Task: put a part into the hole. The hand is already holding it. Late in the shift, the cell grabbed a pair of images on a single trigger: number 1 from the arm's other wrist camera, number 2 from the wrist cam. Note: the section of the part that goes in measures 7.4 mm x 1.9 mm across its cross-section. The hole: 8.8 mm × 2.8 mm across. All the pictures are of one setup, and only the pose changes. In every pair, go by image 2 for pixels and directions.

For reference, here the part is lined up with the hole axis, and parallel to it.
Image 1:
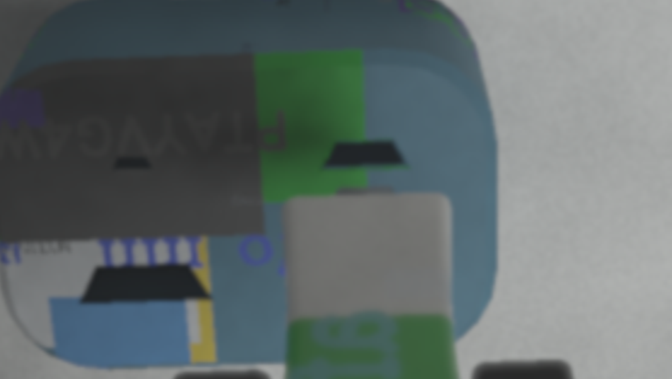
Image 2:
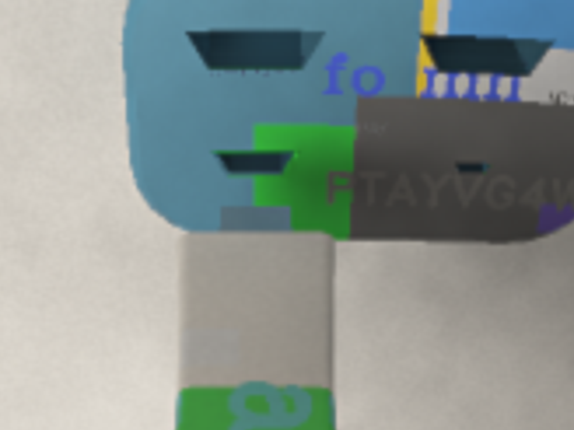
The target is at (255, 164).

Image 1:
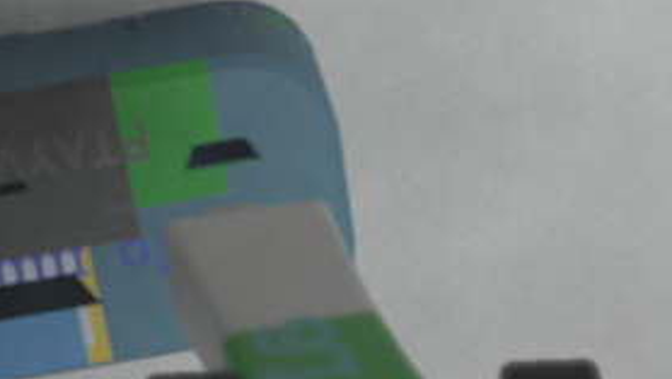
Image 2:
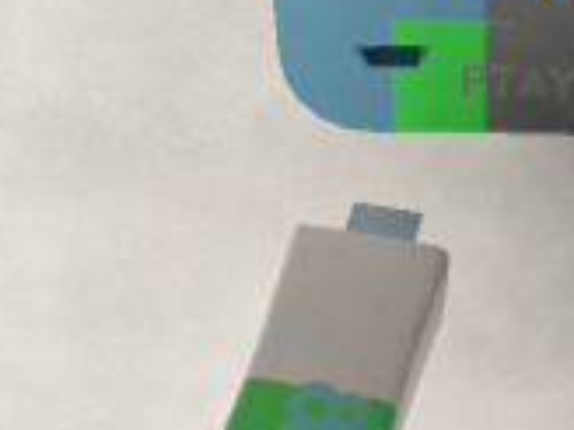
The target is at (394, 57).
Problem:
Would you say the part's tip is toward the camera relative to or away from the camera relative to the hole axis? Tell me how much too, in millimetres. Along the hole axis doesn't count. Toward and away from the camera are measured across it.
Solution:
5 mm away
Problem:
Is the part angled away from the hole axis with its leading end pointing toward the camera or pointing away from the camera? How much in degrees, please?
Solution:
1 deg toward
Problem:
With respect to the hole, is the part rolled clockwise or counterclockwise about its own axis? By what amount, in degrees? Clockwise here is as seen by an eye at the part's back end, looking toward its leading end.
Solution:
5 deg clockwise
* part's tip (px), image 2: (388, 214)

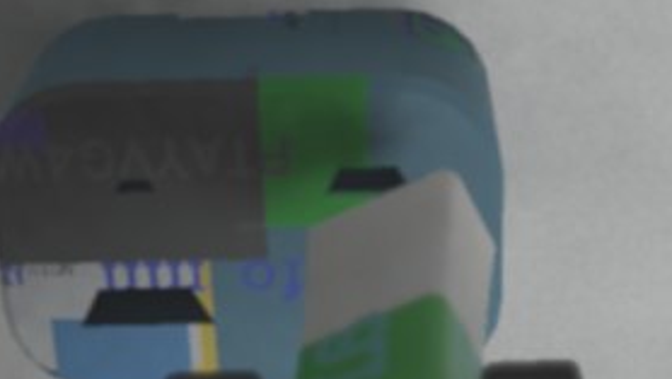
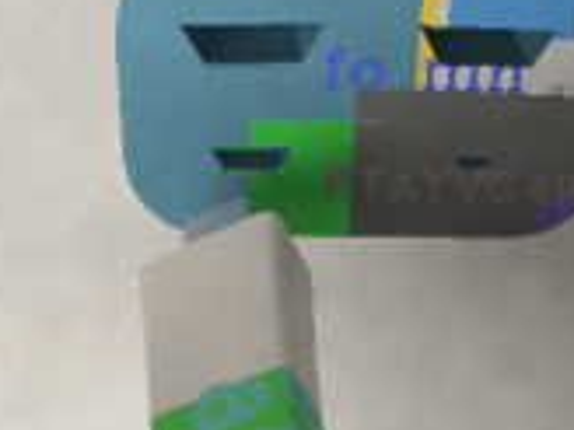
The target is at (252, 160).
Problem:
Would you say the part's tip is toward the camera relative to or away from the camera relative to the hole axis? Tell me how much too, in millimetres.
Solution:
2 mm away
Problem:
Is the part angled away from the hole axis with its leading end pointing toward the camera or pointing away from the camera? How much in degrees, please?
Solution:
0 deg
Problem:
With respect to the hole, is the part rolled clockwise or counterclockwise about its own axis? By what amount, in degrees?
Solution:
25 deg counterclockwise
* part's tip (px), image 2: (218, 214)

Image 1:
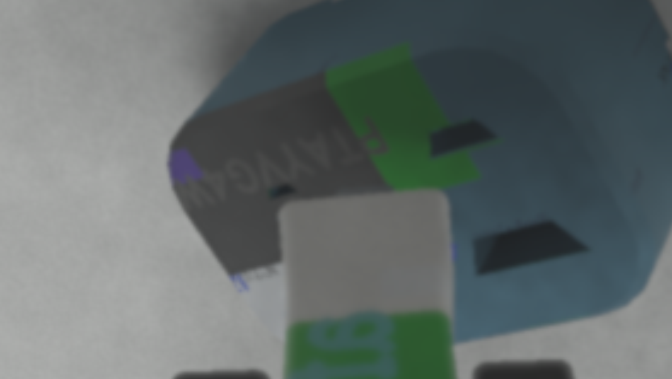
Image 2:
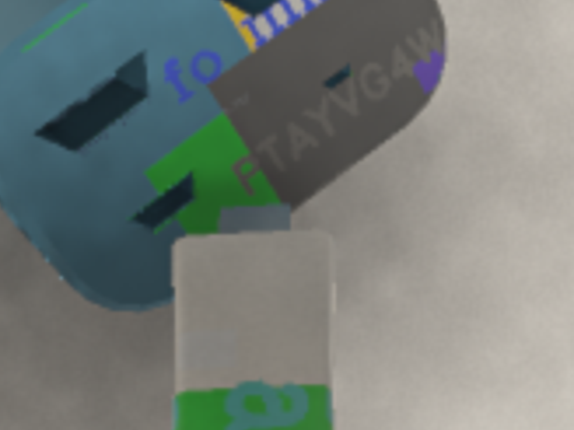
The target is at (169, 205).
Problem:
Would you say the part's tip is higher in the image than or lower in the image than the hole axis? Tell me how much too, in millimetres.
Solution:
1 mm higher
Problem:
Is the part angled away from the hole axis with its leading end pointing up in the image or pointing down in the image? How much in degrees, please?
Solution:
14 deg up
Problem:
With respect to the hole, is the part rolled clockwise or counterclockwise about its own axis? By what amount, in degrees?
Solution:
25 deg clockwise
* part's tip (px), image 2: (255, 213)

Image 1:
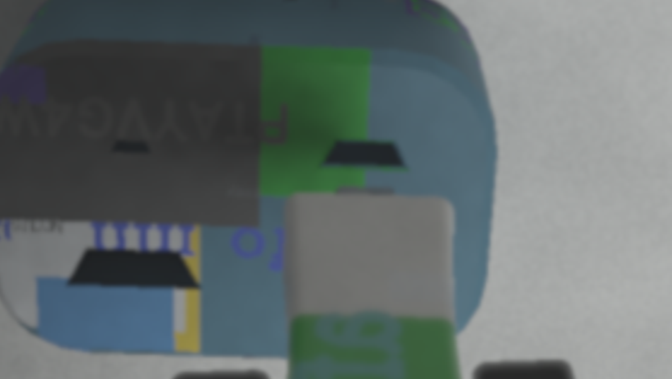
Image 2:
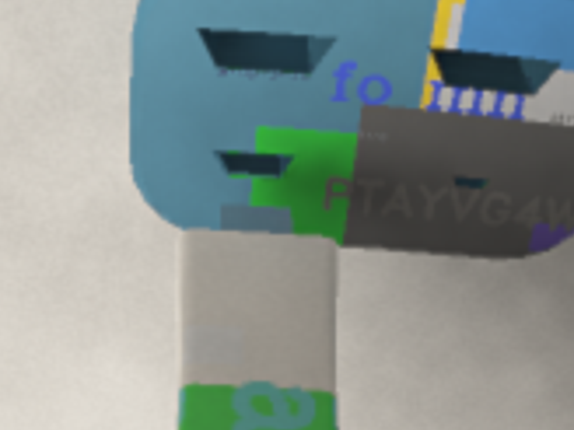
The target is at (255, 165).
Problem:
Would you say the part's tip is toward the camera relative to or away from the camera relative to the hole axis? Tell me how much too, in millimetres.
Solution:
0 mm
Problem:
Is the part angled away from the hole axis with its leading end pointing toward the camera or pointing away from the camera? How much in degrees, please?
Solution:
0 deg
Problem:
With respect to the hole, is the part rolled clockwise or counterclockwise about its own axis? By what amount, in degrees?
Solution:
0 deg
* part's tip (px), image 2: (255, 213)

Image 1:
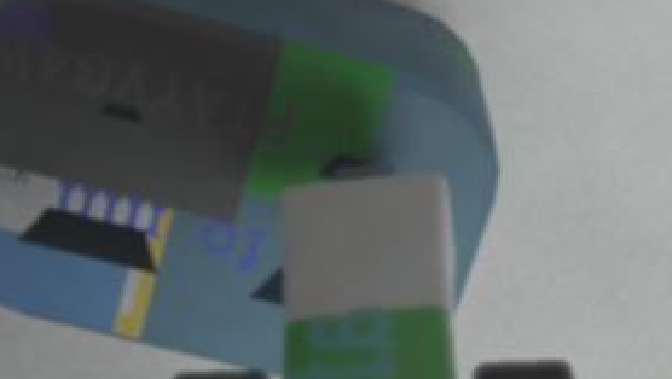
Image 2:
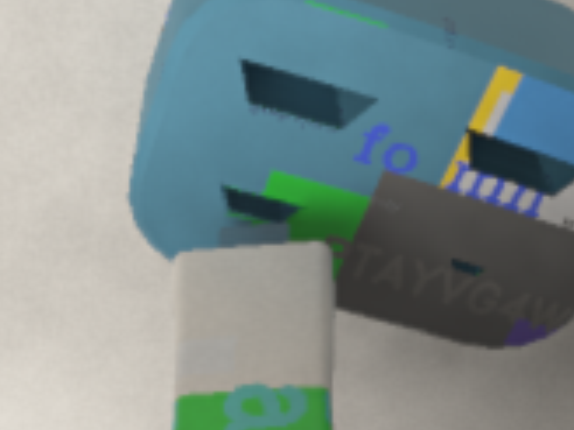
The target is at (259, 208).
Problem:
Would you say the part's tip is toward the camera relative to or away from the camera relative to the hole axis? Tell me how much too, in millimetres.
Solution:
1 mm away
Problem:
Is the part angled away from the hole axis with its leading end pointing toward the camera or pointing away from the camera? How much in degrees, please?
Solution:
3 deg away
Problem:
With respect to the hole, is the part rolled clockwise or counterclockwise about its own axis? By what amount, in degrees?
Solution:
23 deg counterclockwise
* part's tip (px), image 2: (254, 231)
